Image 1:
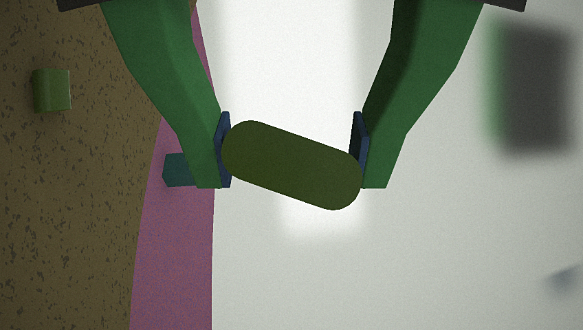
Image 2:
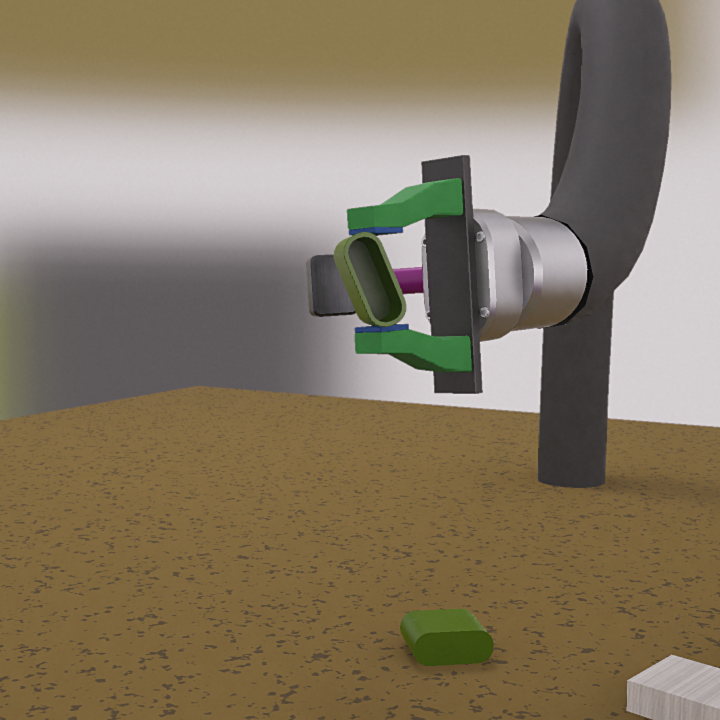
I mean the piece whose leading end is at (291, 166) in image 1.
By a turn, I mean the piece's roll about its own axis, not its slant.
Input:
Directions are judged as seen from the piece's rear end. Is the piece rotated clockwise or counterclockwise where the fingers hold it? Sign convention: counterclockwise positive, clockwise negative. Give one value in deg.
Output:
-19
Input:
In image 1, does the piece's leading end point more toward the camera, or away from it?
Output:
Away
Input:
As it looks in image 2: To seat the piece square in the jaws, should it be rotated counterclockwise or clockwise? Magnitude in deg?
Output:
Clockwise, 19°
